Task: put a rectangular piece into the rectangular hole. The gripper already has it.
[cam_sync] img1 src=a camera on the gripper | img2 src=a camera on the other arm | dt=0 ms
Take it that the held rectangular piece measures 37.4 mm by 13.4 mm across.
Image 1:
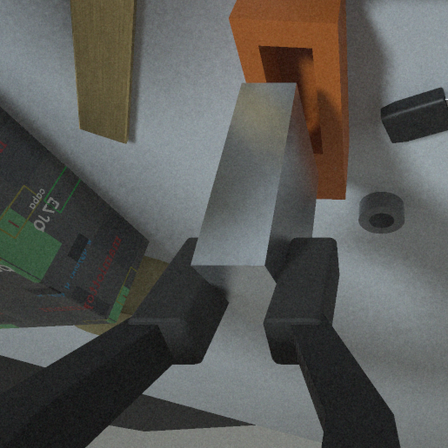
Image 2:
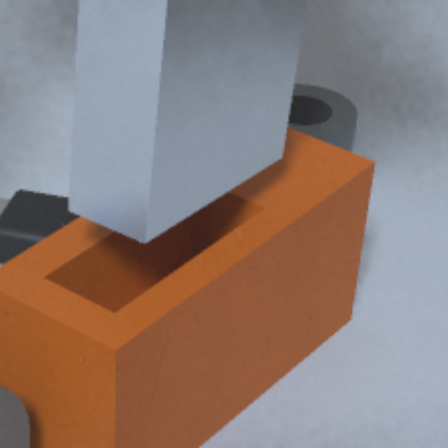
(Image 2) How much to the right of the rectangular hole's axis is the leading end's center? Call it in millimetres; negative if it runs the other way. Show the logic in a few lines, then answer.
Leading end at (180, 182), rectangular hole at (158, 241)
Gap along the axis ≈ 9.7 mm
Pushed straight in, it lands at (178, 238)
Its miss has a component of 19.1 px to the right
Scale that way ≈ 6.49 px/mm
Offset = 19.1 / 6.49 = 2.9 mm
=> 2.9
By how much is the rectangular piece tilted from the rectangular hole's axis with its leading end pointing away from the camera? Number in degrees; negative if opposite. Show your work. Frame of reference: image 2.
If it were straight, the rectangular piece would be seen about 60° from end-on
It's seen about 63° from end-on
Its tail end leans 63 - 60 = 3° further from the camera, so its leading end points nearer to the camera
=> -3
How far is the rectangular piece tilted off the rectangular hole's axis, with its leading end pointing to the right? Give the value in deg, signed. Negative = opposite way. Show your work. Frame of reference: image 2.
Leading end at (180, 182)
20 mm back along its center line: (194, 53)
If it were straight, that would be at (186, 56)
The difference has a component of 8.1 px to the right
At about 7.15 px/mm, that's 8.1 / 7.15 = 1.1 mm
Its tail end leans asin(1.1 / 20) = 3° that way, so its leading end points to the left
=> -3
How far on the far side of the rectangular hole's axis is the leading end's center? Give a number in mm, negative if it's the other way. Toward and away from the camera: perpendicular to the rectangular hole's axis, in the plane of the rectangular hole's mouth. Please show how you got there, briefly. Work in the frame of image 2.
Image 2: leading end at (180, 182), rectangular hole at (158, 241)
Image 1: leading end at (285, 136), rectangular hole at (295, 107)
Let g be the gap along the axis, d the offset away from image 2's camera, and s the offset to the right in image 2
s ≈ 2.9 mm
In image 2 it looks 8.7 mm out along the axis: 0.84 g + 0.54 d = 8.7
In image 1 it looks -0.9 mm across the axis (right is positive): 0.8 d - 0.6 s = -0.9
Solving: g = 9.7 mm, d = 1.0 mm
=> 1.0
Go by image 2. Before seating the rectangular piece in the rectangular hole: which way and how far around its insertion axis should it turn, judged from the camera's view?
clockwise 3°
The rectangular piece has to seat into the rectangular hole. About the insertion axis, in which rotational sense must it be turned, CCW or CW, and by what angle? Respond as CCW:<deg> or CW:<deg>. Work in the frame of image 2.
CW:3
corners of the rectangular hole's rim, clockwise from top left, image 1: (258, 45), (312, 48), (323, 154), (282, 152)
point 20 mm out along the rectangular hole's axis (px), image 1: (285, 155)
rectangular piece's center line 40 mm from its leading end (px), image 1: (263, 263)
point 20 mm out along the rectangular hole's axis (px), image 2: (162, 122)
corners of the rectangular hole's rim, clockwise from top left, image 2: (43, 277), (197, 178), (265, 207), (114, 313)
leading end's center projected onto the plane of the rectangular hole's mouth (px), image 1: (290, 114)
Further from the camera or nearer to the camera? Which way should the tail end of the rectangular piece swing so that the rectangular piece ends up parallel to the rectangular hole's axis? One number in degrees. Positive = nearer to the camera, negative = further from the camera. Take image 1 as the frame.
5
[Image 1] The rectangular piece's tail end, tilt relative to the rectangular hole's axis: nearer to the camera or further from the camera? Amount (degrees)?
further, 5°
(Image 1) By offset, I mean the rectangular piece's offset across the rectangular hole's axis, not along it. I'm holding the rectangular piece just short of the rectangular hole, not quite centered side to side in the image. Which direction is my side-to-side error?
Leftward.
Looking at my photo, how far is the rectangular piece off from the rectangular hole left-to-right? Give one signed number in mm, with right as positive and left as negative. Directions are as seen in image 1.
-0.9 mm
